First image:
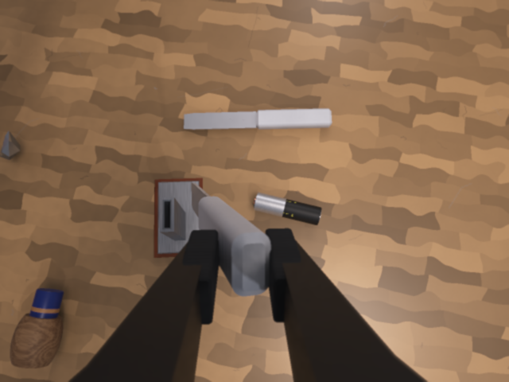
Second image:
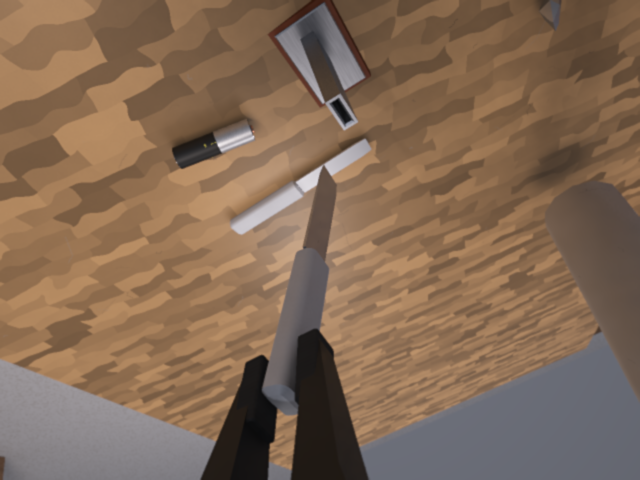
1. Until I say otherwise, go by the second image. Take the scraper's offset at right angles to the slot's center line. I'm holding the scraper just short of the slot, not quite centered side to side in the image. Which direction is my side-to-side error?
Leftward.

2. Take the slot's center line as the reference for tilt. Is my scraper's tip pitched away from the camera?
Yes.

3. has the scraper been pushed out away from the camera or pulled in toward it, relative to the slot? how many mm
pushed out away from the camera, 9.6 mm

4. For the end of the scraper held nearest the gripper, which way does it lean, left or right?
left

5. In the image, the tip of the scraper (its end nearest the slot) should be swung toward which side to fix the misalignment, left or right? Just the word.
left
